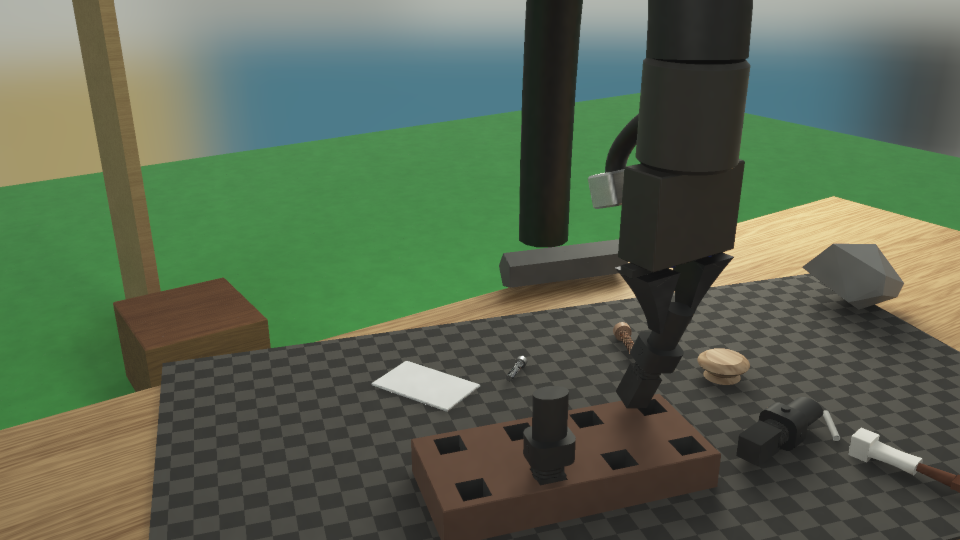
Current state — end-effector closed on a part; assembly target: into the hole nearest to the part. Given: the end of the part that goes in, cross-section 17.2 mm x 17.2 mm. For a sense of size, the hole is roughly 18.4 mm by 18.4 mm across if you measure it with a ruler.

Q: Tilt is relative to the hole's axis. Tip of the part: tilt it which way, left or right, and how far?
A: 19.7° to the right

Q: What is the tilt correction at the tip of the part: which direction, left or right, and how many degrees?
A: Right, 19.7°

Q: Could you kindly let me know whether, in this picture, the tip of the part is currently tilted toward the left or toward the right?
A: The tip is tilted toward the left.

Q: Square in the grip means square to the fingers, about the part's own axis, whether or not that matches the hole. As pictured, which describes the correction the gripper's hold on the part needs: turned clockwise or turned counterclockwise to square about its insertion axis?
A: It needs to be turned counterclockwise.

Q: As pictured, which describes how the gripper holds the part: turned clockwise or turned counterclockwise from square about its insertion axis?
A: It's held turned clockwise from square.

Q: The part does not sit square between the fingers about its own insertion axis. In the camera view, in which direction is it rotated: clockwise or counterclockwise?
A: Clockwise

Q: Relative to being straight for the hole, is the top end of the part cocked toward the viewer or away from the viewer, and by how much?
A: Toward the viewer, 5.9°

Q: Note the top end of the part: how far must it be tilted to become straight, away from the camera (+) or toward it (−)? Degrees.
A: 5.9°

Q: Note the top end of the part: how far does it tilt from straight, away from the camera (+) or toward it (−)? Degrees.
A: -5.9°

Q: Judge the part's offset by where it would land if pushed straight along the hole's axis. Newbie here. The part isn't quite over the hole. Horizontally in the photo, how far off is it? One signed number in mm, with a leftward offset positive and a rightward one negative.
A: +14 mm
